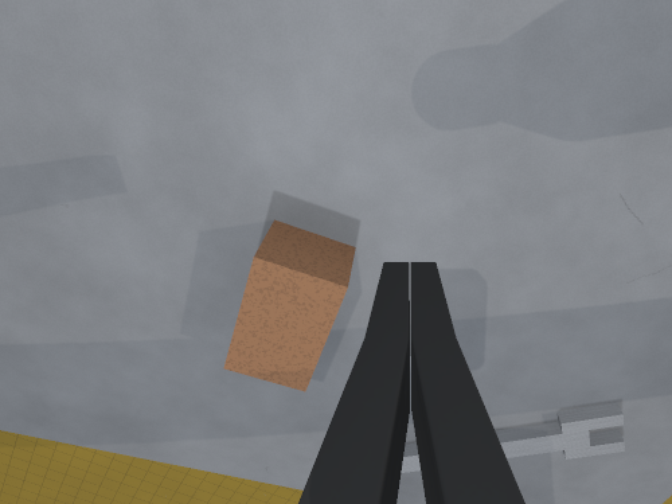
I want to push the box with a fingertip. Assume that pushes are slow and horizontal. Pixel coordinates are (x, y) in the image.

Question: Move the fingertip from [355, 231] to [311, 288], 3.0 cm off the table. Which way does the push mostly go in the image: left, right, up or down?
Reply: down

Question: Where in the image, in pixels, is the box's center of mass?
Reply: [290, 307]

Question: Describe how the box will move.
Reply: It slides along with almost no turn.
